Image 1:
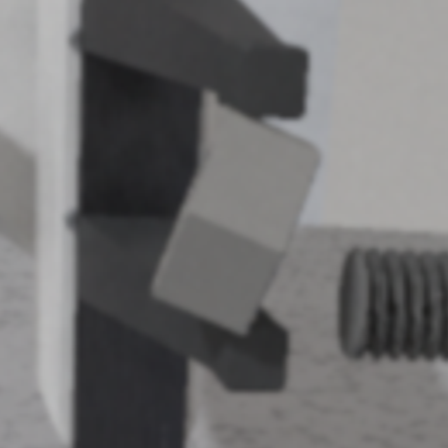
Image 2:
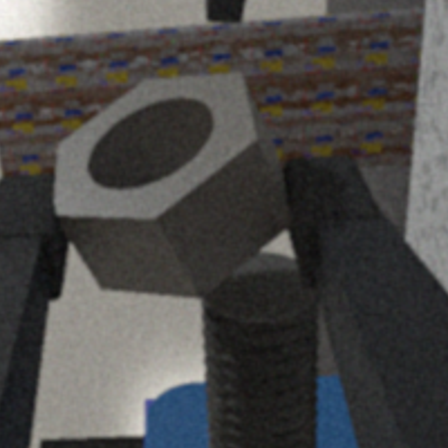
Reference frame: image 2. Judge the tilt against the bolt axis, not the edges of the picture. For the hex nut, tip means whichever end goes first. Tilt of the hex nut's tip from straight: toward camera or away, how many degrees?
Away, 9.3°
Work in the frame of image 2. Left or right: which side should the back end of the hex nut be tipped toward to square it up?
Right
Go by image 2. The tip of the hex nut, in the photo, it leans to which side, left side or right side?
right
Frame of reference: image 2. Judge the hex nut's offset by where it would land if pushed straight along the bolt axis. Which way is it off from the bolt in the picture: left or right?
Left
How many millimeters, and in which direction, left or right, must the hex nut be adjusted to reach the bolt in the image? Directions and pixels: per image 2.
8.4 mm, right
